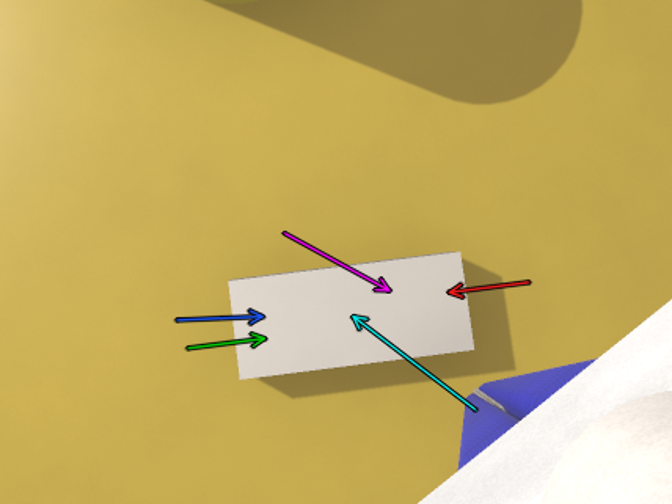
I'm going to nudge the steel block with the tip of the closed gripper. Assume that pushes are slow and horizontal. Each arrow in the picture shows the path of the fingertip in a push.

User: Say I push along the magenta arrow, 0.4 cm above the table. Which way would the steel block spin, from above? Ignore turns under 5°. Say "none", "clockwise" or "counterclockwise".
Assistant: clockwise
